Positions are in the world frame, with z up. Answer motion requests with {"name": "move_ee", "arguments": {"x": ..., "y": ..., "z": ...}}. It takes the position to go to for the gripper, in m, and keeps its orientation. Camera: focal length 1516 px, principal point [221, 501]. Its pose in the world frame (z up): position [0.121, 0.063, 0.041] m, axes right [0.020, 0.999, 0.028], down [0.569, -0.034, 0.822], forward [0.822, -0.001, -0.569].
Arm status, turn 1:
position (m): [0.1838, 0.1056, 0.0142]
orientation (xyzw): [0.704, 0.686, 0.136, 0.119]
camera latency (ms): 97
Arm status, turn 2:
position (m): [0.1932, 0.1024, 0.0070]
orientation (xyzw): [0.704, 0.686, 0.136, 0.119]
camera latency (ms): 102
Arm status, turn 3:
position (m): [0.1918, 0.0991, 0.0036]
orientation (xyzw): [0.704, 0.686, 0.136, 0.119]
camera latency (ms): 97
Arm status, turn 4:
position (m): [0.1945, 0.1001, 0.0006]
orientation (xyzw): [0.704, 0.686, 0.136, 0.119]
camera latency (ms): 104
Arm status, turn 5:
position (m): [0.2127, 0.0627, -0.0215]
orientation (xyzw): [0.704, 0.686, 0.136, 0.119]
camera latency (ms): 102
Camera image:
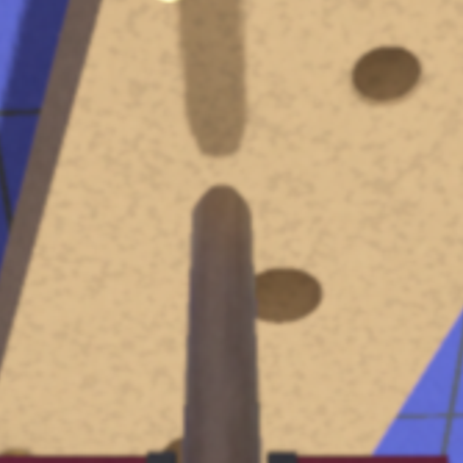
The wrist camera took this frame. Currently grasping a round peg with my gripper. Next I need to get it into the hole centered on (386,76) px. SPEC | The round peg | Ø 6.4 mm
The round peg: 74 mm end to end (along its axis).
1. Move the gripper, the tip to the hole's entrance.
{"name": "move_ee", "arguments": {"x": 0.2009, "y": 0.0800, "z": -0.0269}}
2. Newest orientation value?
[0.704, 0.686, 0.136, 0.119]
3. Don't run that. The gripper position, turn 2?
[0.1932, 0.1024, 0.0070]
